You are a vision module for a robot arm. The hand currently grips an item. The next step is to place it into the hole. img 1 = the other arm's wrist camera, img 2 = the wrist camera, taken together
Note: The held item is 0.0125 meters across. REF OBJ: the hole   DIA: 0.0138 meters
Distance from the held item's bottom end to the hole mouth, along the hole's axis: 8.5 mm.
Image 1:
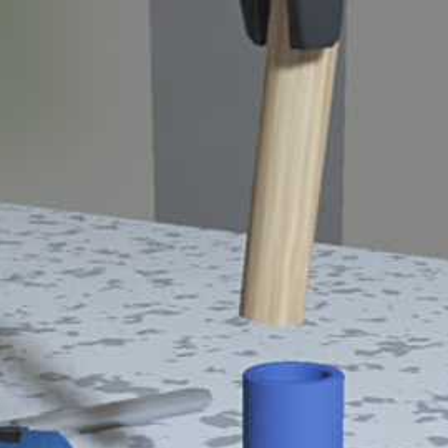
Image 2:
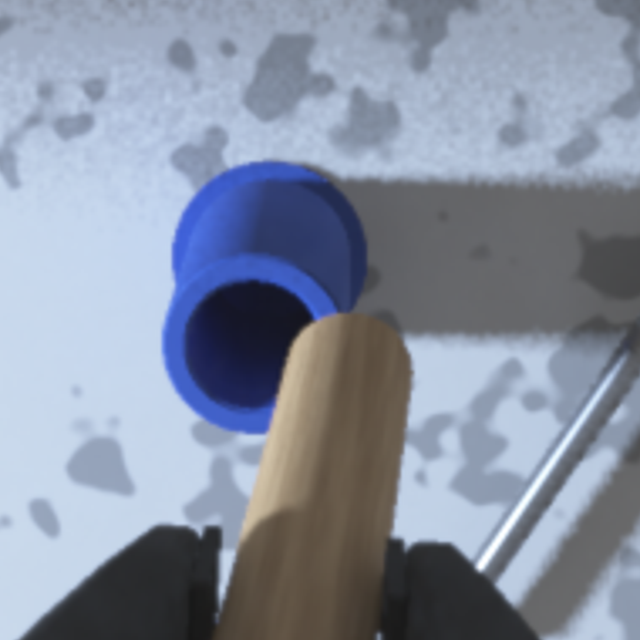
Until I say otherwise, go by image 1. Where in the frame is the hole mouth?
(293, 372)
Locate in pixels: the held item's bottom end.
(270, 317)
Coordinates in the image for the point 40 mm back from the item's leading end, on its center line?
(295, 99)
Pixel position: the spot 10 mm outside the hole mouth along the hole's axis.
(294, 319)
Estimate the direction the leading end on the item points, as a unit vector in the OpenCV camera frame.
[-0.13, 0.91, 0.39]
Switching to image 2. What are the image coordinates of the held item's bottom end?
(350, 372)
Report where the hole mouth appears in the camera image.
(254, 346)
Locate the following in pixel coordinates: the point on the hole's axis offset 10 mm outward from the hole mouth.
(249, 373)
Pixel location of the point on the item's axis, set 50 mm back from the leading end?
(303, 603)
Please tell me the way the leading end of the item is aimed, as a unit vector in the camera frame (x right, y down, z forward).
[0.13, -0.42, 0.90]
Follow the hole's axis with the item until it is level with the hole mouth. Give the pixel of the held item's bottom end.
(350, 348)
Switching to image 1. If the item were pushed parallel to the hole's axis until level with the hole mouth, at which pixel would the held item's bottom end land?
(270, 361)
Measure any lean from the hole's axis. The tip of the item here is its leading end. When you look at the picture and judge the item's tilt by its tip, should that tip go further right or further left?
The tip should go further right.
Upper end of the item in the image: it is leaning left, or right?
right
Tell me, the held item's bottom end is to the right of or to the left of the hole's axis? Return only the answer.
left
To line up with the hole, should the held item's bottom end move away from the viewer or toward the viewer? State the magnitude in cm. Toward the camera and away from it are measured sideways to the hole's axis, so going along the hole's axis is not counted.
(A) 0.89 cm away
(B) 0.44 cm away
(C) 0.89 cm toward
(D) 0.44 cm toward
C
